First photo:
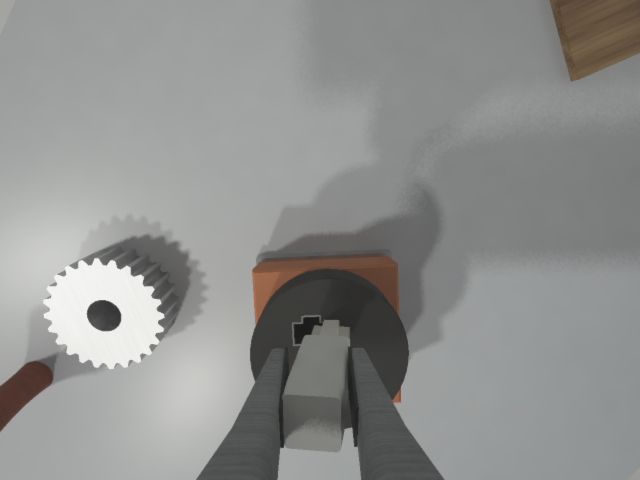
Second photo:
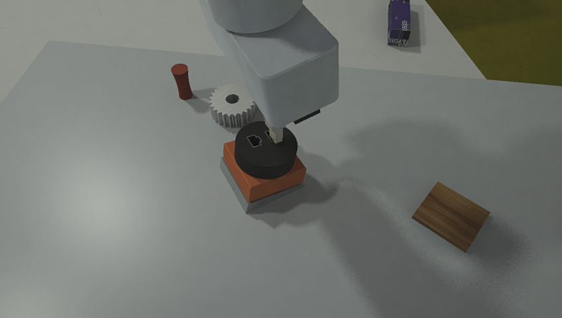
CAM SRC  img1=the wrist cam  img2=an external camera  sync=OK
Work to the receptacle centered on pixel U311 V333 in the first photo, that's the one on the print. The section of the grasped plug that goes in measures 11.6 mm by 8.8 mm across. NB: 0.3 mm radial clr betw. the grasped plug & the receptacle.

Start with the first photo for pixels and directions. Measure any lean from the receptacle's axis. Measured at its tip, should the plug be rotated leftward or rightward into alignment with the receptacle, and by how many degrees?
Leftward, 8.0°
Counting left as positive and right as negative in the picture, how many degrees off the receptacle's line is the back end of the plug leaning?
8.0°
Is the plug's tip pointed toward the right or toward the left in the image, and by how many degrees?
Toward the right, 8.0°
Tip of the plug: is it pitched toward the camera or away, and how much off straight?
Toward, 5.1°
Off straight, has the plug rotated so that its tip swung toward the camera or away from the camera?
Toward the camera
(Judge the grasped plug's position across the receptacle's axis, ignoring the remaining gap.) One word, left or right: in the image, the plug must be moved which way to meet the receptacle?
left
